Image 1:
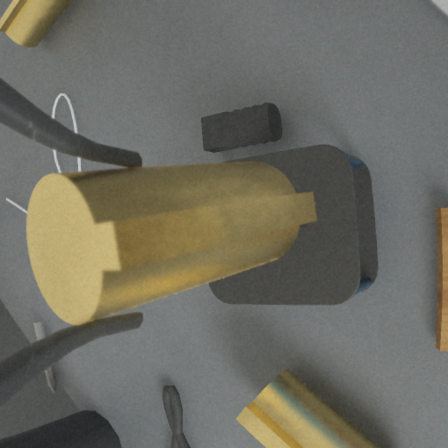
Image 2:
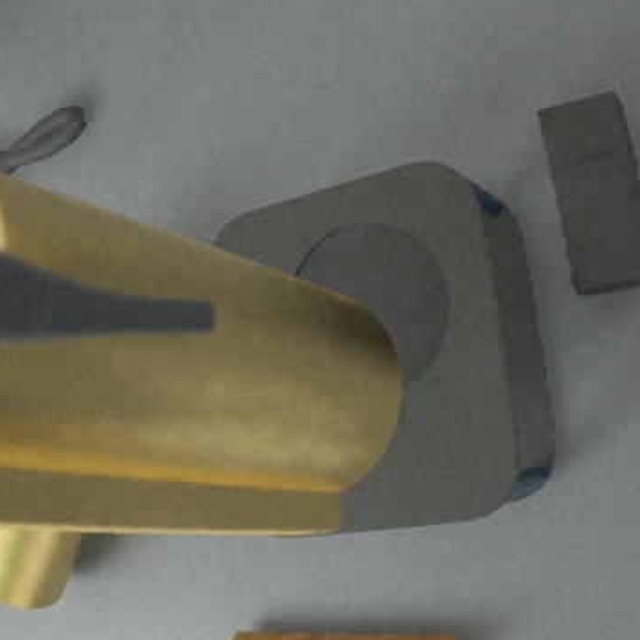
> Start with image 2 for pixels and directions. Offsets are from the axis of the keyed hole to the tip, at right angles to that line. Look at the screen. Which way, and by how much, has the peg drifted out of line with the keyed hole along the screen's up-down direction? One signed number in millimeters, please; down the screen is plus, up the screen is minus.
+18.0 mm
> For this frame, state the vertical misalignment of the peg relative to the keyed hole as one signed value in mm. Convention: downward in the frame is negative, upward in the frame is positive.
-18.0 mm
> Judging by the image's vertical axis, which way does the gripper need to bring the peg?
Up
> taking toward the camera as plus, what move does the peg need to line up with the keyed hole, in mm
-5.8 mm
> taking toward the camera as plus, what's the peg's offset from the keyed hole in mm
+5.8 mm
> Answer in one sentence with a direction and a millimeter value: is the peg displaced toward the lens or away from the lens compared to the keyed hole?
It is displaced 5.8 mm toward the lens.
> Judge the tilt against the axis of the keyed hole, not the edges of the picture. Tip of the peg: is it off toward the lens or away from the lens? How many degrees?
Toward the lens, 8°
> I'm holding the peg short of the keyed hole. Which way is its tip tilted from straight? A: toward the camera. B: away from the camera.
A
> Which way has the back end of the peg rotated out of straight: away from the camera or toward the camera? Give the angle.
Away from the camera, 8°
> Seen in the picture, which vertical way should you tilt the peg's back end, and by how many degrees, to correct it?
Down, 7°
